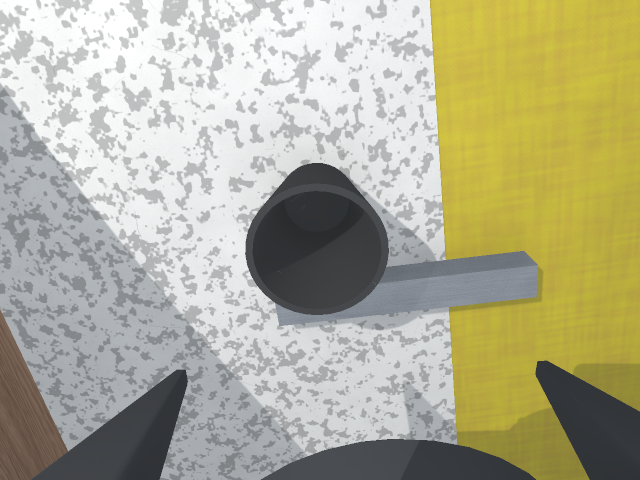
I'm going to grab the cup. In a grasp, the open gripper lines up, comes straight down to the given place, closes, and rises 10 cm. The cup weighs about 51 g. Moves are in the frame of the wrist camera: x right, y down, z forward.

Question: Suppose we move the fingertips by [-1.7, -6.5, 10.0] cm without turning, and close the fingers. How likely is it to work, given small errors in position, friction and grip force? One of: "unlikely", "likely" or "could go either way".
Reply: could go either way

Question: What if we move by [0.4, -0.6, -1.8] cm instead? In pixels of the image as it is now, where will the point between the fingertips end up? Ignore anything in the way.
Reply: [383, 366]

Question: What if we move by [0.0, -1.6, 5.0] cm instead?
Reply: [349, 292]

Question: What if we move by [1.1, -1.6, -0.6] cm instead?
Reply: [406, 317]

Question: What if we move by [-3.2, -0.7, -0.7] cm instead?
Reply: [238, 352]

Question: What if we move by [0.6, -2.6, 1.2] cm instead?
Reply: [378, 273]

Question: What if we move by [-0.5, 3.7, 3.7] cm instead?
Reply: [337, 446]

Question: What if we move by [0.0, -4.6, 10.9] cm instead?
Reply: [342, 220]

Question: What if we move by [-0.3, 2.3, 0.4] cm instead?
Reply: [349, 447]
